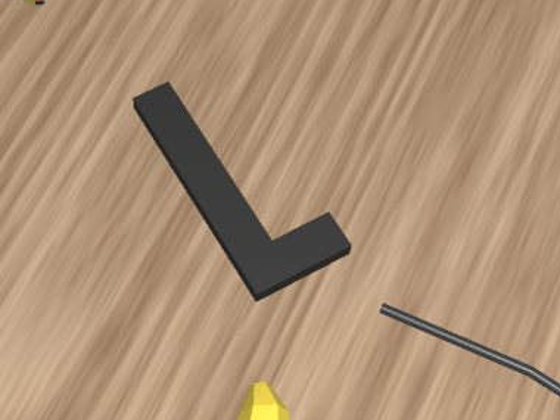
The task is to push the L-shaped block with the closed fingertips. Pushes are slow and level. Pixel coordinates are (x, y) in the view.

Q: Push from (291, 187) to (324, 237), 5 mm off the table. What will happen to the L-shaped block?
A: It slides, and turns clockwise by about 10° (seen from above).
